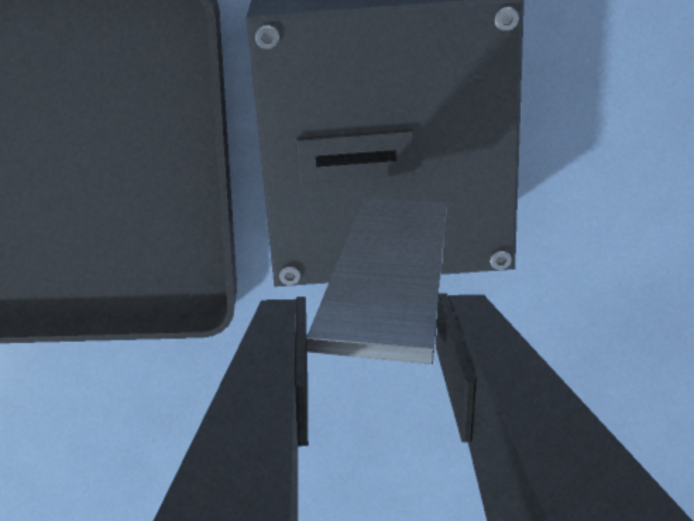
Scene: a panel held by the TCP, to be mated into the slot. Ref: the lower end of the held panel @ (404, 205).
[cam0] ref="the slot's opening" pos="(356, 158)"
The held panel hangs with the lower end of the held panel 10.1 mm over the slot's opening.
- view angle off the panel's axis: 20 degrees
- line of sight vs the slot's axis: 23 degrees
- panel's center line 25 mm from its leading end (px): (396, 238)
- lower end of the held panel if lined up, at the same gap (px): (359, 172)

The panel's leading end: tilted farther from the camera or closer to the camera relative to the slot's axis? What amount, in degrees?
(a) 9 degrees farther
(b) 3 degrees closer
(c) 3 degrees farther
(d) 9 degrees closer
a

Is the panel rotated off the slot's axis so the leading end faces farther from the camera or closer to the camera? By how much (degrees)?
9 degrees farther

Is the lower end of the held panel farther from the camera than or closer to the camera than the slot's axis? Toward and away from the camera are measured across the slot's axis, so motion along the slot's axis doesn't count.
farther

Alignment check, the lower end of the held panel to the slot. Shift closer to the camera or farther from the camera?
closer
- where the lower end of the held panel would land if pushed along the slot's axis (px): (400, 190)

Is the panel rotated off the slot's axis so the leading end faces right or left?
right

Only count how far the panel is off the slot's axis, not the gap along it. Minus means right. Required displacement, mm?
9.9 mm

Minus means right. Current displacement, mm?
-9.9 mm
